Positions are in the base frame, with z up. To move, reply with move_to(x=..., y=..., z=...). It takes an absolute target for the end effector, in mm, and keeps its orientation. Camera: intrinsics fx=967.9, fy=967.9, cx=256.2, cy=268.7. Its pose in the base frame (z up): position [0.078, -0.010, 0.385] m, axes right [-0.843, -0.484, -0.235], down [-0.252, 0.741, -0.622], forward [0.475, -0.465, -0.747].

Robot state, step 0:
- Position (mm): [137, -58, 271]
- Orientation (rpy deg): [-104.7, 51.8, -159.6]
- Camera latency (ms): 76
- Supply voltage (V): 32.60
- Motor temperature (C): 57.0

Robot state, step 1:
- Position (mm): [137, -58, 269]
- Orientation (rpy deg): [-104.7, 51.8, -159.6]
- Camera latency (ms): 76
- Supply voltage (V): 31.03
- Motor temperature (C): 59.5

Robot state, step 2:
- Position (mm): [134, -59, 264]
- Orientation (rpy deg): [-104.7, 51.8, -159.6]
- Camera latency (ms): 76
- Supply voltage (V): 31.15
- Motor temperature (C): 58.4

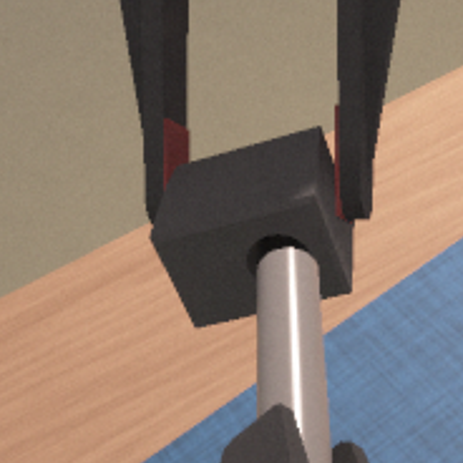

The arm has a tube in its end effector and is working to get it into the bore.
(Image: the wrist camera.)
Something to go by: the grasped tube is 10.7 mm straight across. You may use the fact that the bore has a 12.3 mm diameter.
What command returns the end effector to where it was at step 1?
move_to(x=137, y=-58, z=269)
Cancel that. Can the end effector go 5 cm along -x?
move_to(x=84, y=-59, z=264)
